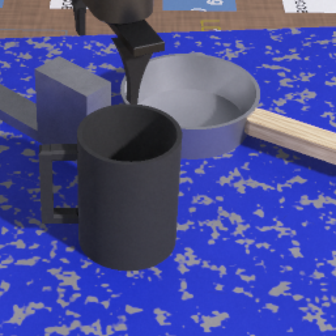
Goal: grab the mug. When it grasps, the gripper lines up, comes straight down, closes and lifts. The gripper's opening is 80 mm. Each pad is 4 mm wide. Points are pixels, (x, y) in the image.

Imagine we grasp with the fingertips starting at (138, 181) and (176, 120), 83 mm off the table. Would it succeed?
No
